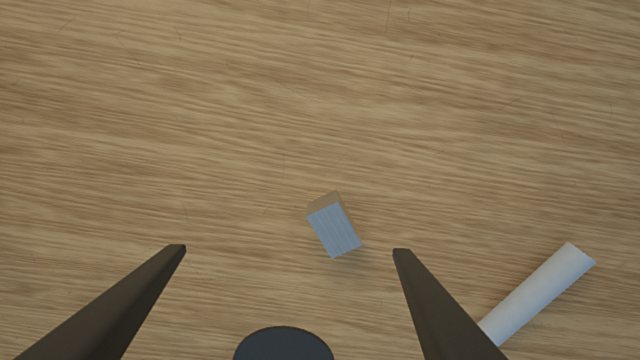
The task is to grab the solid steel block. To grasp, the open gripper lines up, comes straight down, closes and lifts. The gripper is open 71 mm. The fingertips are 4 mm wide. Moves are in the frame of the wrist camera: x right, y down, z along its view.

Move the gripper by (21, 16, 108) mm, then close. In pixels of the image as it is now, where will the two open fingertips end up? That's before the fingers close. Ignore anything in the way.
(283, 237) and (387, 239)

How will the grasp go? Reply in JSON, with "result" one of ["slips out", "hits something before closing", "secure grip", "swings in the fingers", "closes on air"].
{"result": "closes on air"}

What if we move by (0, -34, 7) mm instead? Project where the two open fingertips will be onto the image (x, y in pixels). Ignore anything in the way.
(194, 150) and (388, 153)
